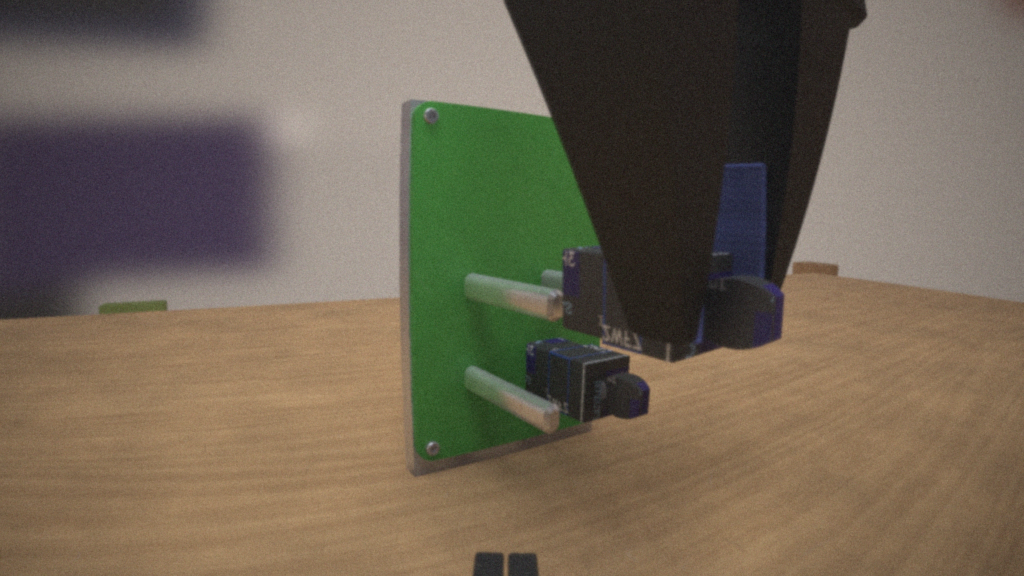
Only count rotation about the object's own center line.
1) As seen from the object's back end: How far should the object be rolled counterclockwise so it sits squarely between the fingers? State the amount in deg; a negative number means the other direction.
0

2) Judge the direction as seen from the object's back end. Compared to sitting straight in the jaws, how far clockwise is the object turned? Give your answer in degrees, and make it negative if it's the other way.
0

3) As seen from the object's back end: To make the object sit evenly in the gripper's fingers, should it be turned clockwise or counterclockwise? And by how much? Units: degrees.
0°
